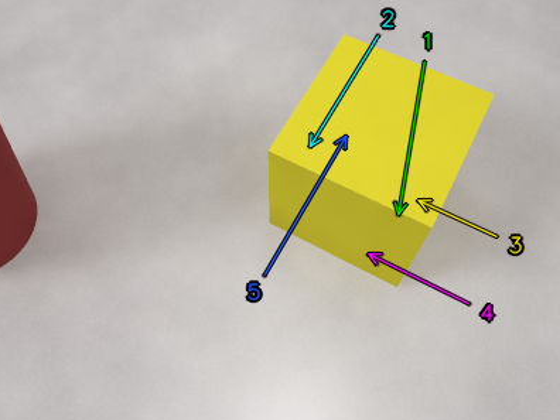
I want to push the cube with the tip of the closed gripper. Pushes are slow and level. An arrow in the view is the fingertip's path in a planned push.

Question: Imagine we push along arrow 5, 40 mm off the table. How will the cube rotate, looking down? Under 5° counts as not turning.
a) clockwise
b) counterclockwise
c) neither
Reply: a
